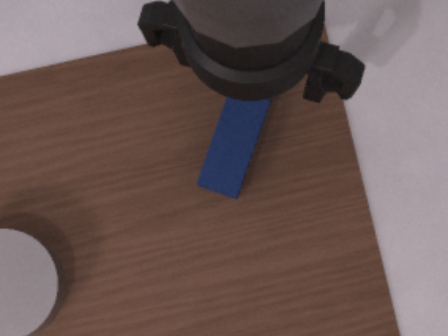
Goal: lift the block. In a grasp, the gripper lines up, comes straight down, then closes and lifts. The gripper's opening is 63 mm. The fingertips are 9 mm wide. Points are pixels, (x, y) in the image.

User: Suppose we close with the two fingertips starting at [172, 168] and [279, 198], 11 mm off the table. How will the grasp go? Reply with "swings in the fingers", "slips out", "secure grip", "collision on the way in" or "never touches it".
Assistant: secure grip
